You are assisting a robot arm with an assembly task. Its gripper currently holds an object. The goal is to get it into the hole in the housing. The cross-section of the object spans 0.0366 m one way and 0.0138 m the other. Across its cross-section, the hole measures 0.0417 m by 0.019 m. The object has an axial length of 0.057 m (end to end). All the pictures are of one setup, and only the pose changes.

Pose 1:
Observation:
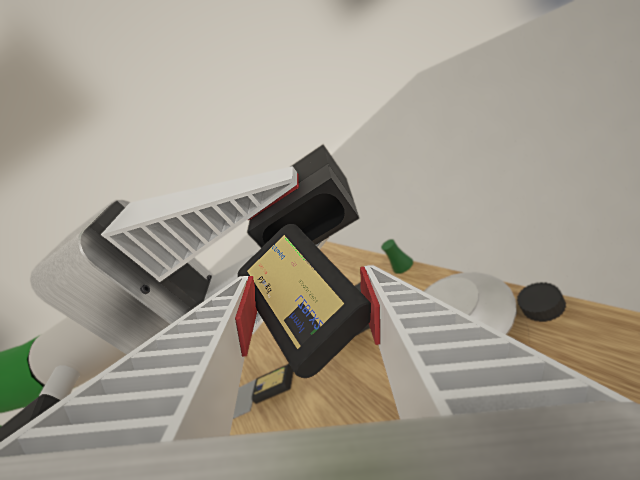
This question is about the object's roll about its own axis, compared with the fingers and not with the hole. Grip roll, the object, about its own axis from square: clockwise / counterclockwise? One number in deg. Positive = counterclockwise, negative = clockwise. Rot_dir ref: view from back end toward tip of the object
29.5
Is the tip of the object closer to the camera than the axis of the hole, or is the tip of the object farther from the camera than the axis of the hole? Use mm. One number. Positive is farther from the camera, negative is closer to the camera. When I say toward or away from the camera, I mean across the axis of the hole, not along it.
11.8

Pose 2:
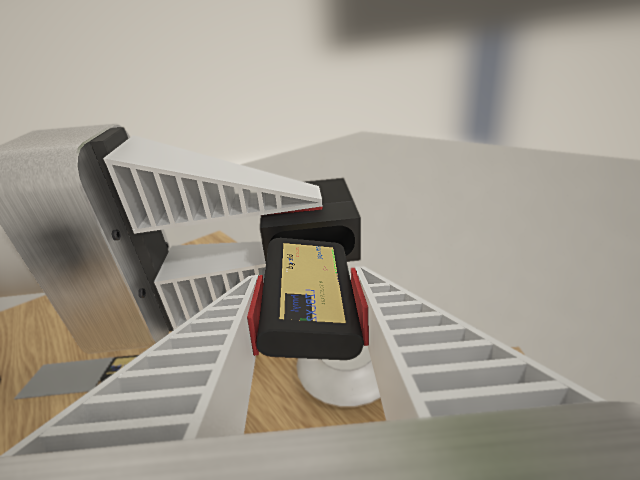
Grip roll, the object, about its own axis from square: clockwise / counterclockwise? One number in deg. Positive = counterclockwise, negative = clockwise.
-11.7
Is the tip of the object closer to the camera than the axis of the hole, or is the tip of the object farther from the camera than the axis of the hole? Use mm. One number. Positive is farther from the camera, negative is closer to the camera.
1.0

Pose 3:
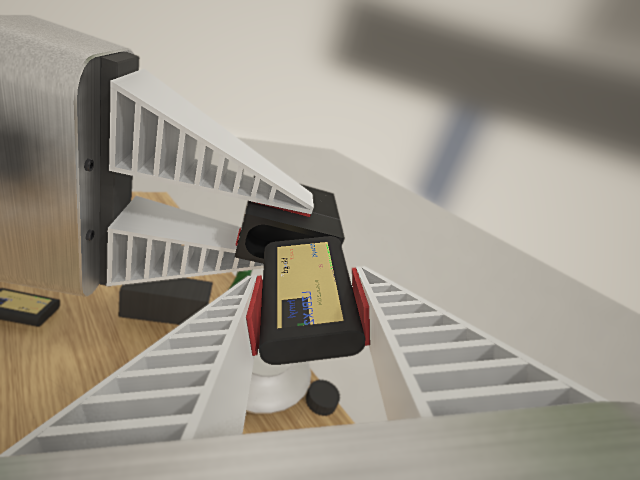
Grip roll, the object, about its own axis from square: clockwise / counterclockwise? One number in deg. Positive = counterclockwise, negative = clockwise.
0.0
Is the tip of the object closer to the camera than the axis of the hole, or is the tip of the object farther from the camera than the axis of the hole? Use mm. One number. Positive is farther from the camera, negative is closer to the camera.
0.6

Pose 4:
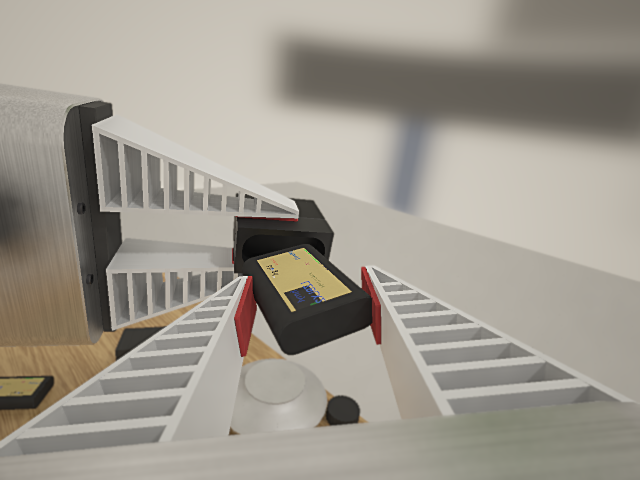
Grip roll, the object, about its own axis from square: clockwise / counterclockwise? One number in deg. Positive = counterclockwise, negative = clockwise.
2.0
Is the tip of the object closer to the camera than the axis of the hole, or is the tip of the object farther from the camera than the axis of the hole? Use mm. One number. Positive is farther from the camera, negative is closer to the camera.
0.6

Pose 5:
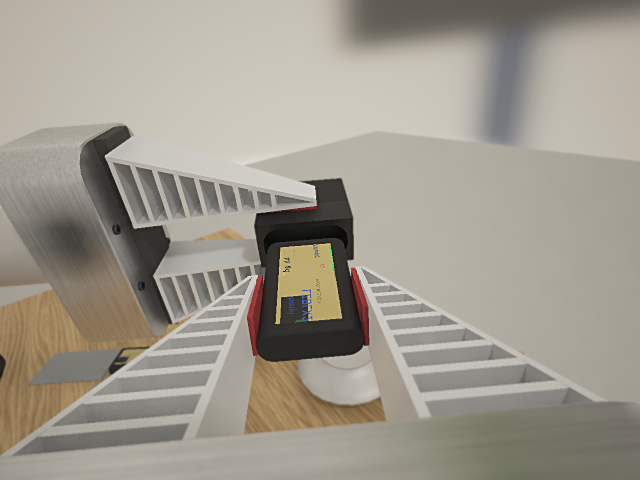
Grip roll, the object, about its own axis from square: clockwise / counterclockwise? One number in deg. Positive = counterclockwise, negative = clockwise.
0.0
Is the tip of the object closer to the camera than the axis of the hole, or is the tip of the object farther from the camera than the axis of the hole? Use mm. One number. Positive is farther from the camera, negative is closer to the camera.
0.0

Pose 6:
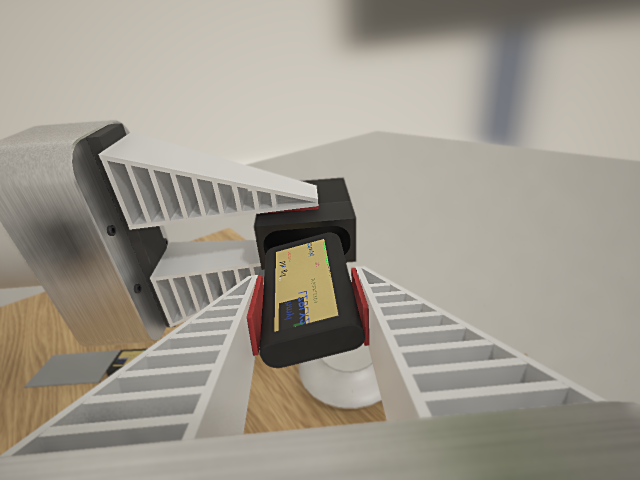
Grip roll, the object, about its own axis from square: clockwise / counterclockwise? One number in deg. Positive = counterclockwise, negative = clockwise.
11.5
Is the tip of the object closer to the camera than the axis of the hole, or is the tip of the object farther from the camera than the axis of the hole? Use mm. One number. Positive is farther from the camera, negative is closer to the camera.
1.8

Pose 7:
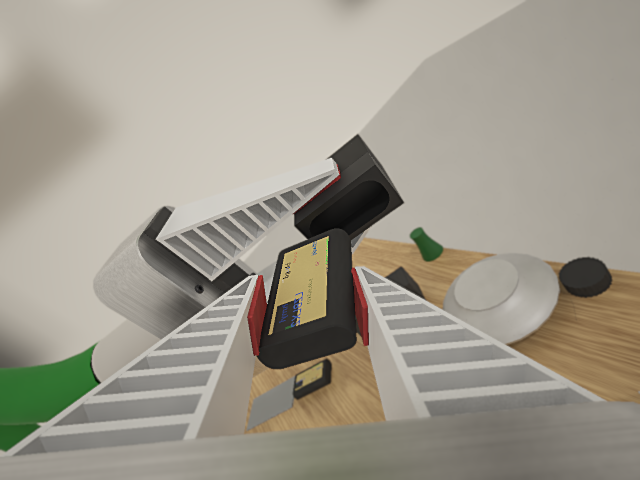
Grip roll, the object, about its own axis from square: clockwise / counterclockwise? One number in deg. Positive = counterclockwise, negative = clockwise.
24.5
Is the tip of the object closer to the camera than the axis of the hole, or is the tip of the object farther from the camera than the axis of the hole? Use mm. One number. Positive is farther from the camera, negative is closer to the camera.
11.0

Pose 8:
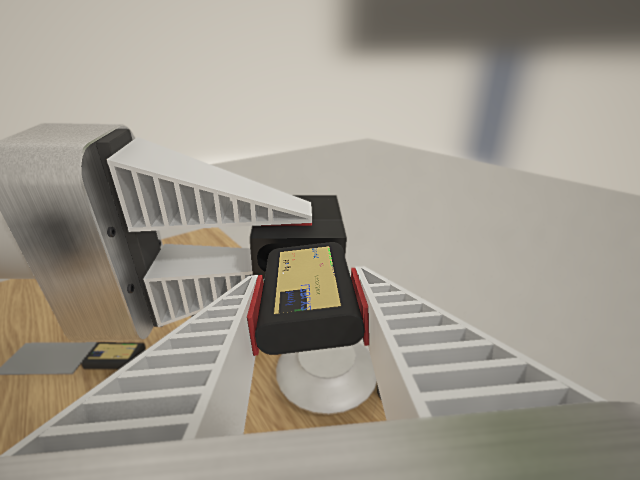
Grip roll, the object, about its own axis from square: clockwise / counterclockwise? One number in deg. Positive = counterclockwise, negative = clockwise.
2.0
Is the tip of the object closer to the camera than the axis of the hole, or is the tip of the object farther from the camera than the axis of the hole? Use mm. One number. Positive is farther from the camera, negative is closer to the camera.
-5.4
